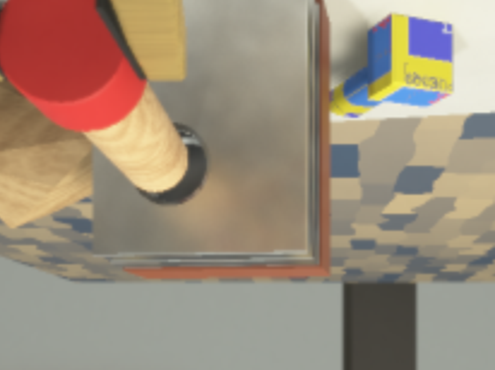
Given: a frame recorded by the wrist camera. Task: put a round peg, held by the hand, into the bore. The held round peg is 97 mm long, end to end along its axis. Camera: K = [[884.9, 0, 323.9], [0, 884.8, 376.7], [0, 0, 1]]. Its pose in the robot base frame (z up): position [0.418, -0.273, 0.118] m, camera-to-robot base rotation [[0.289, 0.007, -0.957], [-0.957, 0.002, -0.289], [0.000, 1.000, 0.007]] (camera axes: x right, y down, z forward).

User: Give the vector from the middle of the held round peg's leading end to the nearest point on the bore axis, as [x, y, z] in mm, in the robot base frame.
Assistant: [1.7, -4.0, 1.6]
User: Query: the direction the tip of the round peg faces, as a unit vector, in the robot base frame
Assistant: [-0.96, -0.29, 0.01]
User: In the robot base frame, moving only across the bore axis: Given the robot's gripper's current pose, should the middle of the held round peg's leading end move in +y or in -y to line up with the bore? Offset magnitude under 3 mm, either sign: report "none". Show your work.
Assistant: Move right ≈ 4.4 mm, along [0.39, -0.92, 0.00]
Move down in the image ≈ 1.6 mm, along [0.00, 0.00, 1.00]
y: 4.4 × -0.92 + 1.6 × 0.0 = -4.0 mm
So: -y
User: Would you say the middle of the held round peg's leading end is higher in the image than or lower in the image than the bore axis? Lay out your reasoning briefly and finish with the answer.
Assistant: Tip at (154, 158), bore at (169, 164)
Gap along the axis ≈ 1.3 mm
Pushed straight in, it lands at (156, 159)
Its miss has a component of 5.0 px up in the image
Scale that way ≈ 3.23 px/mm
Offset = 5.0 / 3.23 = 1.5 mm
So: Higher
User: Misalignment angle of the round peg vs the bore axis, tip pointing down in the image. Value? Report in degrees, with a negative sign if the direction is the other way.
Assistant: 0
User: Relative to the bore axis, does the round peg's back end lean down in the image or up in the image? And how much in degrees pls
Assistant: 0 deg
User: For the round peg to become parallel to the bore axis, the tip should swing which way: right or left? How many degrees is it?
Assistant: Right, 6 deg
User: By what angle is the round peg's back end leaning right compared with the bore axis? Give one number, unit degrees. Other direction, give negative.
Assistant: +6
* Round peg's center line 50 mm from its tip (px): (116, 109)
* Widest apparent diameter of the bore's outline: 73 px
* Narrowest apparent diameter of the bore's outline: 70 px
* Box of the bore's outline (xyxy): [134, 127, 205, 200]
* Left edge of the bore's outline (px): (134, 165)
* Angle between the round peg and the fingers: 0 deg
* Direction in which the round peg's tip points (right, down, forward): [0.00, 0.00, 1.00]
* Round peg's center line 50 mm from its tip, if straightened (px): (95, 111)
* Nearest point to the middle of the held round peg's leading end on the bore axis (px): (168, 163)
